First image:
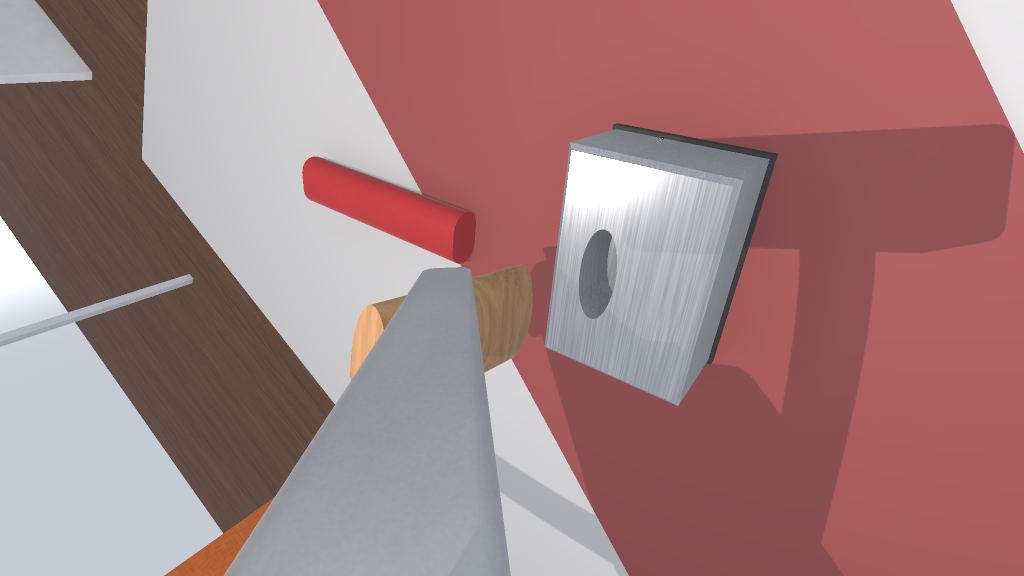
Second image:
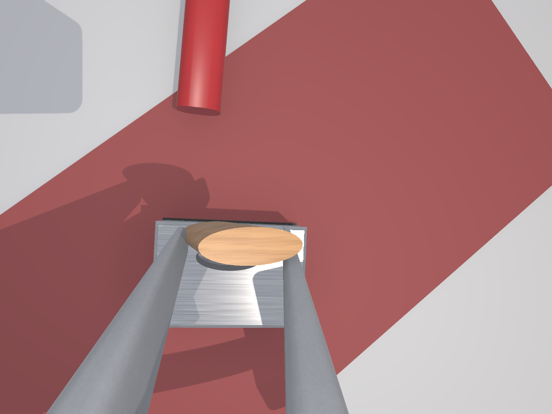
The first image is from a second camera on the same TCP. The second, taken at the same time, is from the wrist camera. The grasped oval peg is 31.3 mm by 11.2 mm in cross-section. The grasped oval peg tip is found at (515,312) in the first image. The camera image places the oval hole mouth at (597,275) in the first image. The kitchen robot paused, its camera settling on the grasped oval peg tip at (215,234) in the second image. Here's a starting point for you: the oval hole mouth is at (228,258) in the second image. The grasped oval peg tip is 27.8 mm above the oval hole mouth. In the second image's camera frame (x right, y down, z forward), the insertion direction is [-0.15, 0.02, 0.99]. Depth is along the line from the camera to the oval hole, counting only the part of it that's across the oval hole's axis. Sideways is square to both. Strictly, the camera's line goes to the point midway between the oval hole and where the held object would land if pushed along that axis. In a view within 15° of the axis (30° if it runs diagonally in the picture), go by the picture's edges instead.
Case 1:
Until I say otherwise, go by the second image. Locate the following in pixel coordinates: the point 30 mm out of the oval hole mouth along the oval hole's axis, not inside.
(230,265)
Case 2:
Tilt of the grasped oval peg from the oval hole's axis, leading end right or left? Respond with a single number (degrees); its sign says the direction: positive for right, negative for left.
-10.7
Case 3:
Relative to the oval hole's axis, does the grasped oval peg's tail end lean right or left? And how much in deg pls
right, 10.7 deg
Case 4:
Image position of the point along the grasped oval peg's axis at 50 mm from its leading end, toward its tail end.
(244,243)
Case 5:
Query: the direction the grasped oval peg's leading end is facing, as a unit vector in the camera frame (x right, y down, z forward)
[-0.33, 0.01, 0.94]
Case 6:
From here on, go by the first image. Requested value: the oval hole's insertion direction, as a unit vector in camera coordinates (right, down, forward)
[0.57, -0.35, 0.74]
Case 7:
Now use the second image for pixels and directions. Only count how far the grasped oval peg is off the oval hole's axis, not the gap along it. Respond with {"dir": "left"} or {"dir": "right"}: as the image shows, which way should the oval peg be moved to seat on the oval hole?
{"dir": "right"}
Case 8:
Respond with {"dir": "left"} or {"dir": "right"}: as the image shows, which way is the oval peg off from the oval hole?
{"dir": "left"}
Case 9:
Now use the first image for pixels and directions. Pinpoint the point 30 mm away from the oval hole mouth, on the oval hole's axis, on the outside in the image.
(550,310)
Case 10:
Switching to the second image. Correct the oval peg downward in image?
Yes
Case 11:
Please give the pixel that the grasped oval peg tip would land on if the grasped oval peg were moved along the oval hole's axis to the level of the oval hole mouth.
(215,231)
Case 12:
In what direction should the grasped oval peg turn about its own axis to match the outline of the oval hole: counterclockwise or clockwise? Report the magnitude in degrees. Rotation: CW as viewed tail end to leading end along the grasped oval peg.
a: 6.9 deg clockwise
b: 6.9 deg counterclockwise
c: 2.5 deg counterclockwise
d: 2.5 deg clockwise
d
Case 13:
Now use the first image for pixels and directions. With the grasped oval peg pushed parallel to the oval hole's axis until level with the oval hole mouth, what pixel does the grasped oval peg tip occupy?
(560,282)
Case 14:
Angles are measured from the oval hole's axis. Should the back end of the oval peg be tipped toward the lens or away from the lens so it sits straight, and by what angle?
Away from the lens, 8.3°
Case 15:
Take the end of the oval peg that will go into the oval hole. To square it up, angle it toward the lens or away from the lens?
Toward the lens
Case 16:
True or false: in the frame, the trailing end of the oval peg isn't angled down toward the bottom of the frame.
True
